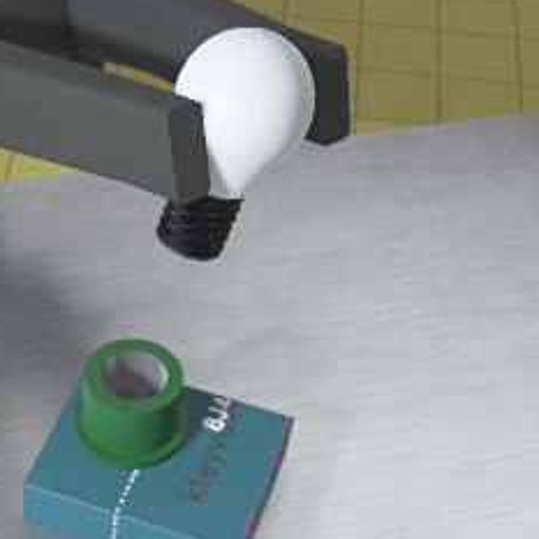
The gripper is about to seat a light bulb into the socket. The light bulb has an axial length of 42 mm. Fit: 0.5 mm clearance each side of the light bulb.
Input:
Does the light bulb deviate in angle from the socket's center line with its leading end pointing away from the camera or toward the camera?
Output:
toward
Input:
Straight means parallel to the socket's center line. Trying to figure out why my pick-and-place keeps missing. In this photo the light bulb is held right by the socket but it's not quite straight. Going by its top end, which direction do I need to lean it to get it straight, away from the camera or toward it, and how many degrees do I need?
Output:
Toward the camera, 13.7°
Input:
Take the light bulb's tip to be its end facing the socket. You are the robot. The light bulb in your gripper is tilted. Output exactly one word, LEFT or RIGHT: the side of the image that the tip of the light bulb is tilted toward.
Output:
LEFT
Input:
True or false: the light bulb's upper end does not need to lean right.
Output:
true
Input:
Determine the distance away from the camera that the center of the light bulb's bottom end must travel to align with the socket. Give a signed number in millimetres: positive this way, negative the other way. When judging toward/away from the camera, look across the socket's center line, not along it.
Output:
2
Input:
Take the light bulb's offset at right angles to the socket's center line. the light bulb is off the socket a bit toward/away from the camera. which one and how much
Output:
toward, 2 mm
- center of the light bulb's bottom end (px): [188, 242]
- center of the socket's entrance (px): [133, 374]
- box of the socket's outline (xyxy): [100, 350, 167, 400]
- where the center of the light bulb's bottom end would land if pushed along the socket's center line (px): [171, 386]
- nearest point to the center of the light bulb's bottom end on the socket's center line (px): [145, 231]
